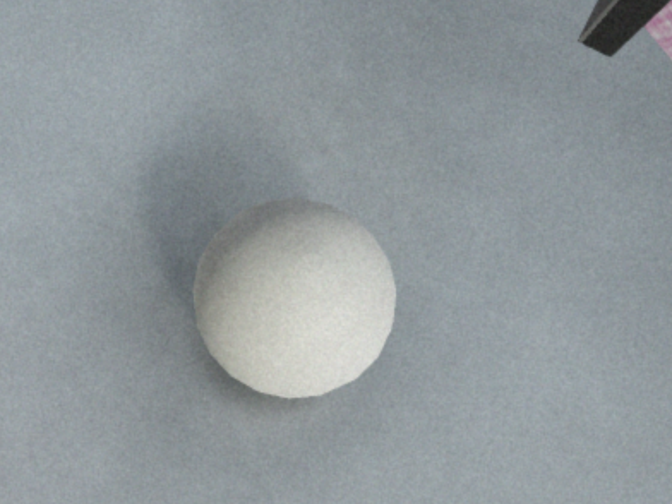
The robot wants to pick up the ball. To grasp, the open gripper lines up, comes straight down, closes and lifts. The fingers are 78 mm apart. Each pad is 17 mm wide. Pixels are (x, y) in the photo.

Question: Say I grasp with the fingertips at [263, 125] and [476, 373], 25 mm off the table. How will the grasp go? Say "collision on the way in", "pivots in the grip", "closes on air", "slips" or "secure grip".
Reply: slips
